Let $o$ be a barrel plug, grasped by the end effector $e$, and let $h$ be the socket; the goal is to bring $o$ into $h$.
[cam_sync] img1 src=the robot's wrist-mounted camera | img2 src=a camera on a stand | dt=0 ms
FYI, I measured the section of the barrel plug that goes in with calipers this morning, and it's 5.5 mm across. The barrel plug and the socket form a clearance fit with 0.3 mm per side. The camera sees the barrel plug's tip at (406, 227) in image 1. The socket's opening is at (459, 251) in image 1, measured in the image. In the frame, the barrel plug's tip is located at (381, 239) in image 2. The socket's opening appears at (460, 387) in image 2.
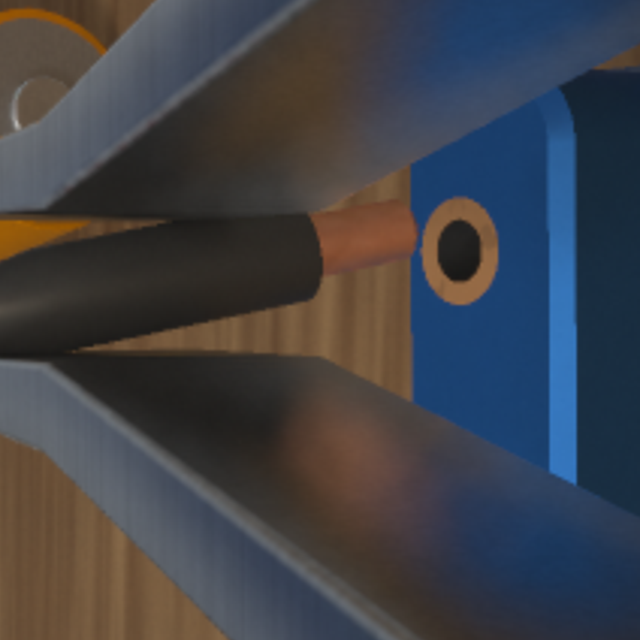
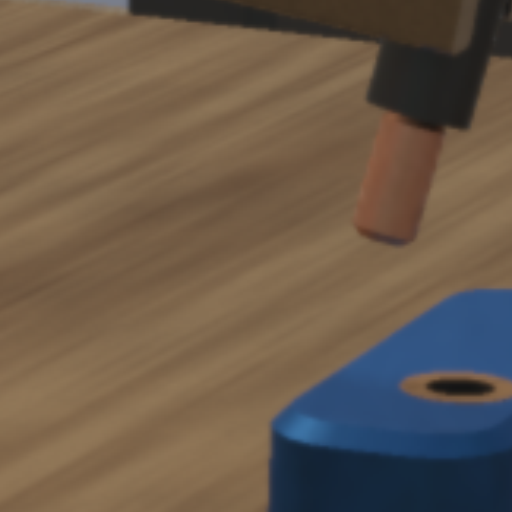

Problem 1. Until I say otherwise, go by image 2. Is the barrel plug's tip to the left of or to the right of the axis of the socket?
left
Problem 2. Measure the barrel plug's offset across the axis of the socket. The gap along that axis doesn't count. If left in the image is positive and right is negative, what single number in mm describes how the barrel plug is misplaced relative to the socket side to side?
+7.1 mm
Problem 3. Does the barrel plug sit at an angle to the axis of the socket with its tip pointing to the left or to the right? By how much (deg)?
left, 14°
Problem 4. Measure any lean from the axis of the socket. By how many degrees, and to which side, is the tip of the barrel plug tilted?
14° to the left
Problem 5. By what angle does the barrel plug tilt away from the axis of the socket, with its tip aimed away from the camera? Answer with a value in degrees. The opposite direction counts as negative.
-6
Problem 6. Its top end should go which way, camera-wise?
Toward the camera.
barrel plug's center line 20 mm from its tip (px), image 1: (202, 269)
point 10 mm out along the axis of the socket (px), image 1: (377, 251)
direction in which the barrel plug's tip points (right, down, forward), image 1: [0.94, -0.19, 0.28]
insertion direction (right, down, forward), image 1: [0.89, -0.01, 0.46]
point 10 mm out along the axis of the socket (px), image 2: (465, 272)
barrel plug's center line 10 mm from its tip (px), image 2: (413, 125)
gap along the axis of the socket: 12.5 mm
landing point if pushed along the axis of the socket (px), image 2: (375, 384)
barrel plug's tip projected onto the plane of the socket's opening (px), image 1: (512, 227)
